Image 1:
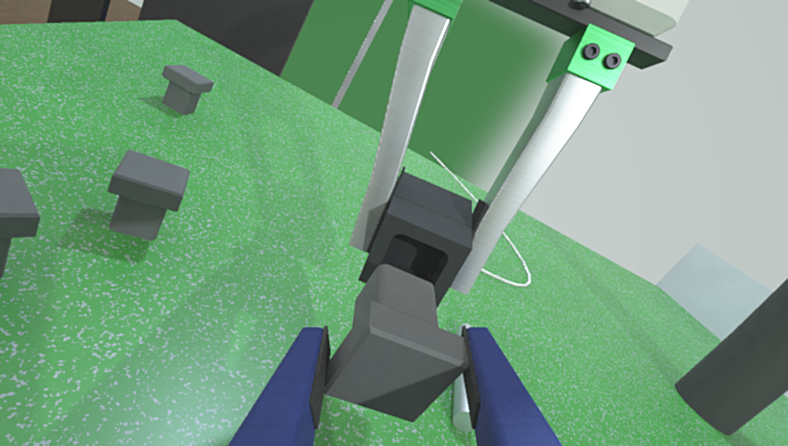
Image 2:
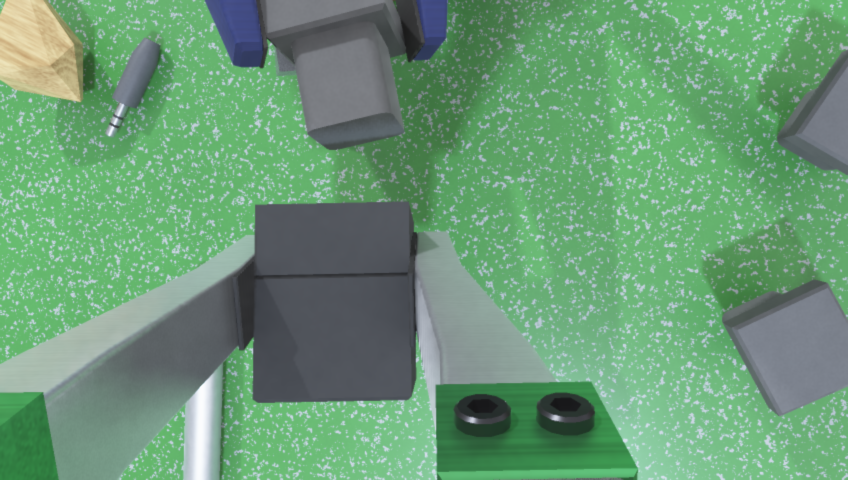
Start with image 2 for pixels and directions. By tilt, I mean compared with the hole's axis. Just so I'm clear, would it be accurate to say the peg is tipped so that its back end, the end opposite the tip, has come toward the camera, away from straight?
No
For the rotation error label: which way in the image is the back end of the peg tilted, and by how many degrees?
Left, 10°
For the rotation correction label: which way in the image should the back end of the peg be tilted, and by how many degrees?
Right, 10°
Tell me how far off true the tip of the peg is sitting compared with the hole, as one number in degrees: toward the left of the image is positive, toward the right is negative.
-10°
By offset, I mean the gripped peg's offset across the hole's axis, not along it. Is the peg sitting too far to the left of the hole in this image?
No
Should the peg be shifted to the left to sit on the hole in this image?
Yes
